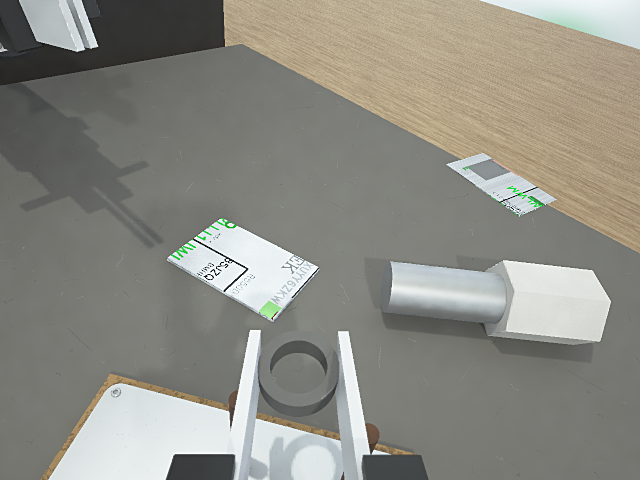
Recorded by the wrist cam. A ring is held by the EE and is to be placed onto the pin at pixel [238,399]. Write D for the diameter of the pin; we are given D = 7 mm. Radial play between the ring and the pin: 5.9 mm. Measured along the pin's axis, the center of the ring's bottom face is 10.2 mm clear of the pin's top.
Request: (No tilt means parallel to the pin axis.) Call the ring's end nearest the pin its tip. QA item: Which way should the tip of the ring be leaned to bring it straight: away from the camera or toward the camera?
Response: The tip should be leaned 4° toward the camera.
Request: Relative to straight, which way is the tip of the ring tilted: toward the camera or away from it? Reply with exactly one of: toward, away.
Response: away
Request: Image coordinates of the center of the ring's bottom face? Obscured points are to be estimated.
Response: [298, 377]
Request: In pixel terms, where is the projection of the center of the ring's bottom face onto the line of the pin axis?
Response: [238, 384]
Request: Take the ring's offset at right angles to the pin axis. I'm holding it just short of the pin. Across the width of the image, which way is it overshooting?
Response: To the right.
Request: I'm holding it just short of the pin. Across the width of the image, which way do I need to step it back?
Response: To the left.
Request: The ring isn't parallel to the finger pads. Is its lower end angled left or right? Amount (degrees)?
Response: 0°
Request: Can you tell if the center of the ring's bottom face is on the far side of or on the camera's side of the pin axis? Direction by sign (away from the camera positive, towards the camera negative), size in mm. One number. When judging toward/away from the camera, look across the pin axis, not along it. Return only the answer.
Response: 2.9
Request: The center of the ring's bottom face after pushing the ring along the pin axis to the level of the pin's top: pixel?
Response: [296, 392]
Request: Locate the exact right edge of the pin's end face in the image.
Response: [248, 399]
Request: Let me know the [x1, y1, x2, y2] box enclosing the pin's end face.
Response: [228, 389, 248, 408]
